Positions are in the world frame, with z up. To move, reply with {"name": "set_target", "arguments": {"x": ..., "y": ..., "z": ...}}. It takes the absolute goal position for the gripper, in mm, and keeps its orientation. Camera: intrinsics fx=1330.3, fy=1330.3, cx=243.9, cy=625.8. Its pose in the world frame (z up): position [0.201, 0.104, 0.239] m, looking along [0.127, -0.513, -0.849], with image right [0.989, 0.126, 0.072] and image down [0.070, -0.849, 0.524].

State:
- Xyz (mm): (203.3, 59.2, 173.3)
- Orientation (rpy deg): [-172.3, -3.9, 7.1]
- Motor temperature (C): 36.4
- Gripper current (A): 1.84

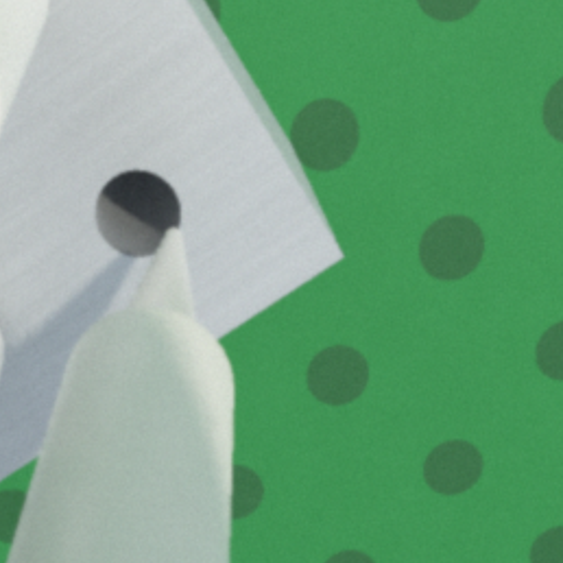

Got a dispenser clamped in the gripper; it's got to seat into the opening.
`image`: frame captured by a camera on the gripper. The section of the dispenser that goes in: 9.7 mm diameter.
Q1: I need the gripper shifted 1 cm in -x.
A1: {"name": "set_target", "arguments": {"x": 193.3, "y": 59.2, "z": 173.3}}
